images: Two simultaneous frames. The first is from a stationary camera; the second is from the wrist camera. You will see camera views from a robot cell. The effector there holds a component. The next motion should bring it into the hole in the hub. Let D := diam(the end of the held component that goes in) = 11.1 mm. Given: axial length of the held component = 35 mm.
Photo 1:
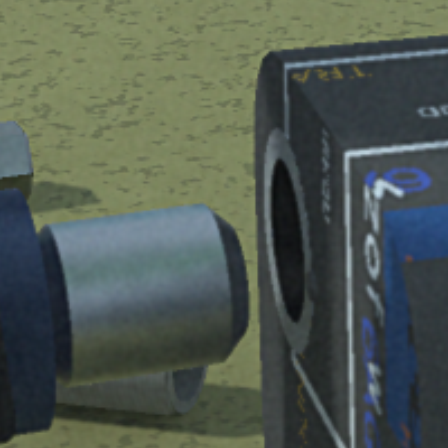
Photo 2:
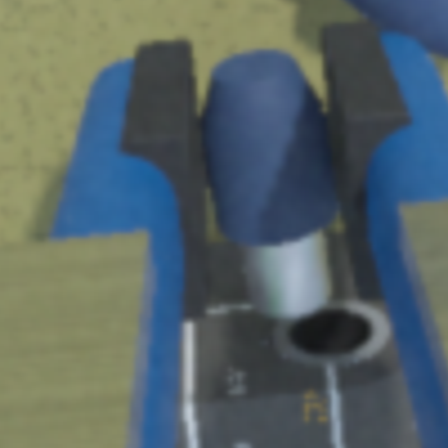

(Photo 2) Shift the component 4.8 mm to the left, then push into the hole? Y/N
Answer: No. That move goes the wrong way. Swing the component's tail end 3.3° to the right, pivoting on its tip. Move the component 4.8 mm to the right. Then push it straight in.
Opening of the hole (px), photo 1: [287, 240]
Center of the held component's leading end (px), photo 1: [235, 279]
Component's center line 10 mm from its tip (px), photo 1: [90, 300]
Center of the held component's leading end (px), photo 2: [292, 304]
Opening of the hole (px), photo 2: [330, 332]
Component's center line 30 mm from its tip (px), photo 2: [259, 104]
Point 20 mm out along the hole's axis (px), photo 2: [319, 203]
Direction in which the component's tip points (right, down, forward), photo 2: [0.14, 0.90, 0.41]
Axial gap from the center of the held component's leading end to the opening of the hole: 4.7 mm
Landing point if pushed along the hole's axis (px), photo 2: [295, 334]
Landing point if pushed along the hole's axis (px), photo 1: [302, 271]
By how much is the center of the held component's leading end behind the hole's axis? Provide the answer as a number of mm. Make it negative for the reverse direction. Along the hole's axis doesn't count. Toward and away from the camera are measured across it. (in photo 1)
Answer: -4.3
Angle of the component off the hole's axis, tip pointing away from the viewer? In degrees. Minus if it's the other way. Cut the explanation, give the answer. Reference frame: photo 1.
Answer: 2.9
